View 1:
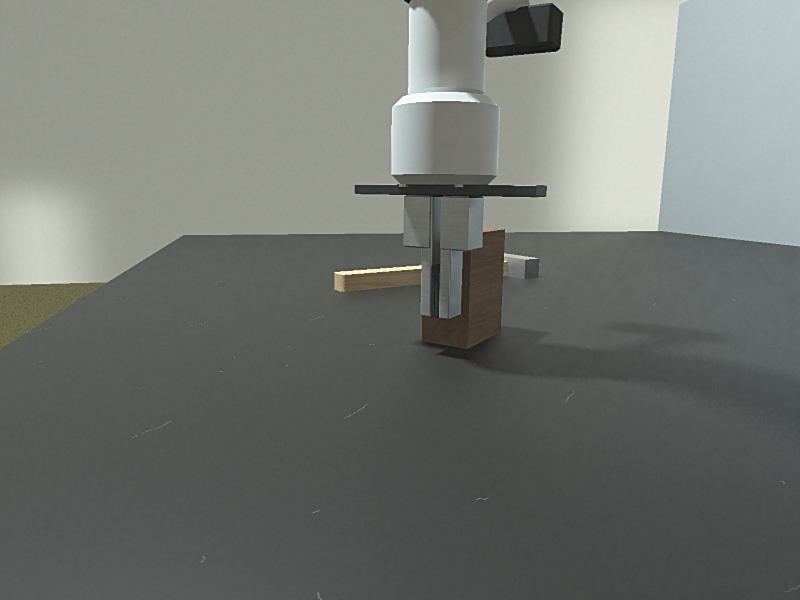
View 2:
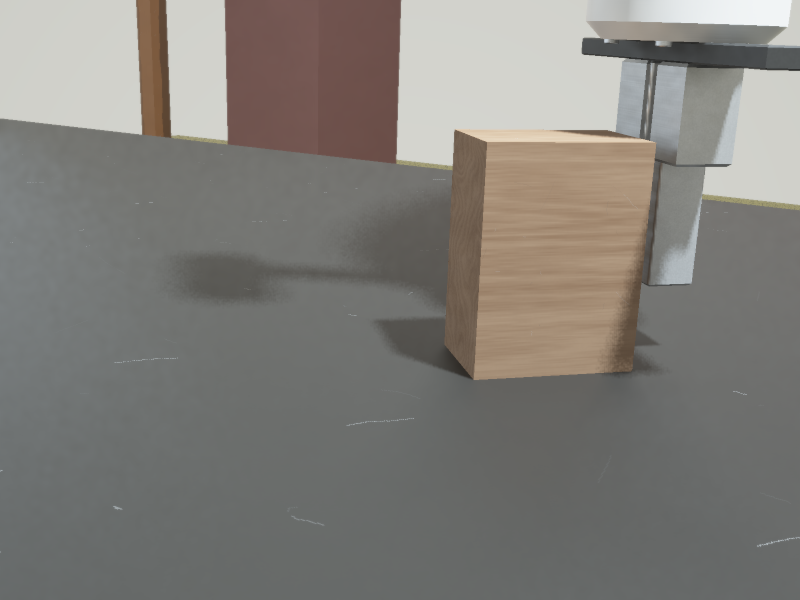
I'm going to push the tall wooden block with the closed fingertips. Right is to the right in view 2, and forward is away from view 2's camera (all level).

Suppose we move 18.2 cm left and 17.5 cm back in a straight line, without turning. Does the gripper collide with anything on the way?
Yes
